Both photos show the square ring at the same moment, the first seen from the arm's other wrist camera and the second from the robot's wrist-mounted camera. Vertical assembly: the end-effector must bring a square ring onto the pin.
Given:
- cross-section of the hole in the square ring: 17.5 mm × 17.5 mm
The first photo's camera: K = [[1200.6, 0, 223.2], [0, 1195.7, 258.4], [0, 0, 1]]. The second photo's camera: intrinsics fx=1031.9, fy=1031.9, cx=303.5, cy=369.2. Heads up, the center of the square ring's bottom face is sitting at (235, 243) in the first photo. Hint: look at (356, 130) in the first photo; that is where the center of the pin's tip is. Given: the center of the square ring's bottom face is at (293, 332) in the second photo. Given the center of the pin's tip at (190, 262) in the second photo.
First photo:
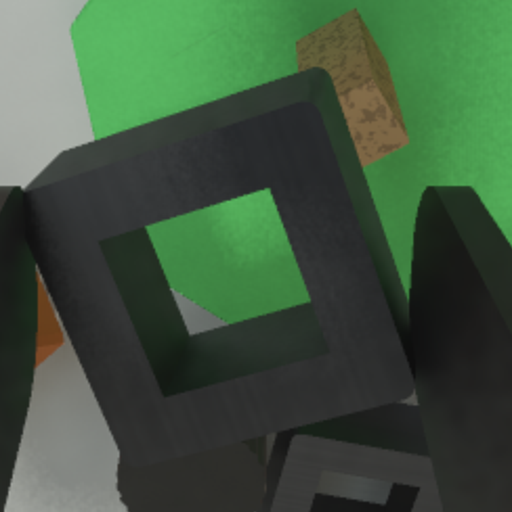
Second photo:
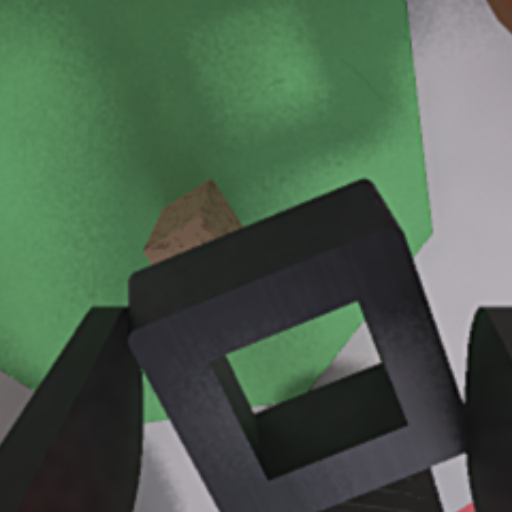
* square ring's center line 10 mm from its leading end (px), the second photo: (305, 372)
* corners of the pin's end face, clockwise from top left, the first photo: (302, 117), (372, 79), (409, 142), (340, 179)
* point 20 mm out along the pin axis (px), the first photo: (369, 199)
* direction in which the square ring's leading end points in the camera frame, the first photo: [0.15, -0.36, 0.92]
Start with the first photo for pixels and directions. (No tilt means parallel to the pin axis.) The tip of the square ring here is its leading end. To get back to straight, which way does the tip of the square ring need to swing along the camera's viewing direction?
Toward the camera
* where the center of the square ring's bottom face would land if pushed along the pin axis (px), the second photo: (290, 263)
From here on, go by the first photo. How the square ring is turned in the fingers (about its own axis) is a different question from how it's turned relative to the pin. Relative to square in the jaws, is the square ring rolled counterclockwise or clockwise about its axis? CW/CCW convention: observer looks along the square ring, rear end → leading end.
counterclockwise
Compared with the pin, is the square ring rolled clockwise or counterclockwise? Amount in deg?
10 degrees clockwise
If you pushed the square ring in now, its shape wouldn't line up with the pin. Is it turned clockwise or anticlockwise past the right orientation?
It's turned clockwise past it.
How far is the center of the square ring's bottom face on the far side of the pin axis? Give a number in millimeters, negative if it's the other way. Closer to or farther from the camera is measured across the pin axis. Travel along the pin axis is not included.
-1.9
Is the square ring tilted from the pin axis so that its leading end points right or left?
right
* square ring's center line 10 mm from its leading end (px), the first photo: (222, 277)
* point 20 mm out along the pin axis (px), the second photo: (178, 302)
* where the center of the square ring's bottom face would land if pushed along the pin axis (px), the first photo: (239, 127)
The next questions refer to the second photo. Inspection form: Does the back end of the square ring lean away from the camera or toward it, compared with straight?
The back end leans 7° away from the camera.
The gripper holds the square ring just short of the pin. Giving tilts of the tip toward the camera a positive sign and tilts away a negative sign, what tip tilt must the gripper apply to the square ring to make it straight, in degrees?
-7°
